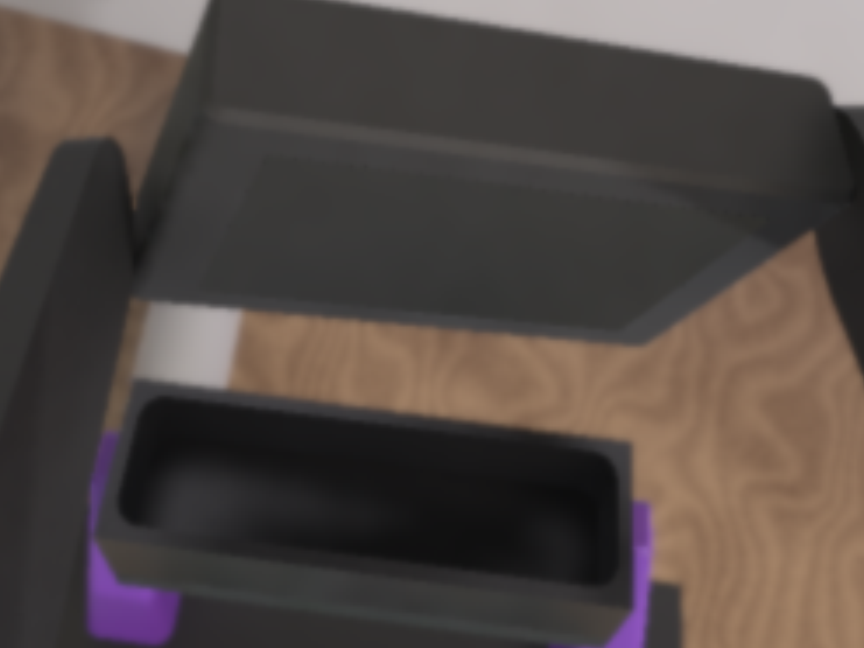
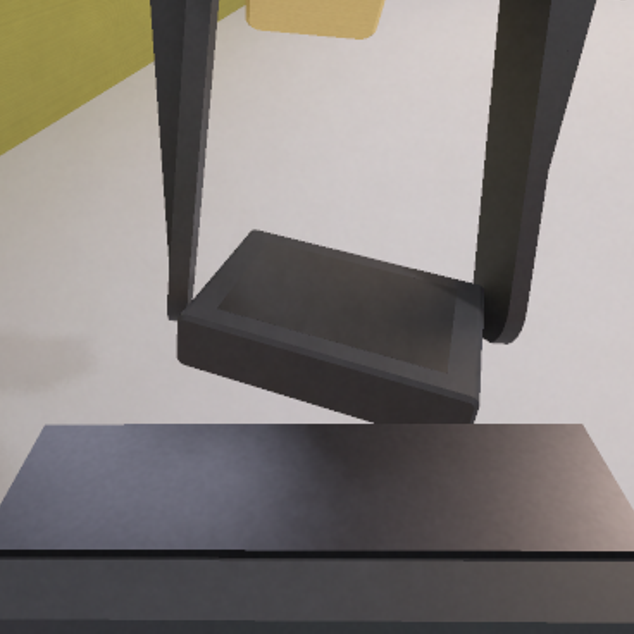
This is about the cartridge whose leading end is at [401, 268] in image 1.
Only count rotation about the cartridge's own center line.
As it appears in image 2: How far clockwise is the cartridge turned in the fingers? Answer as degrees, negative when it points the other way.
-1

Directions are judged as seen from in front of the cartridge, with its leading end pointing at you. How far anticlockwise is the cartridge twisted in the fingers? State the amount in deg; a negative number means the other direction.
1

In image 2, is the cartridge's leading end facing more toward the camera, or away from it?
Toward

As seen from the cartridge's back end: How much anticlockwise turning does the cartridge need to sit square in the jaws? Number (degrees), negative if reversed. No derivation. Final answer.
1
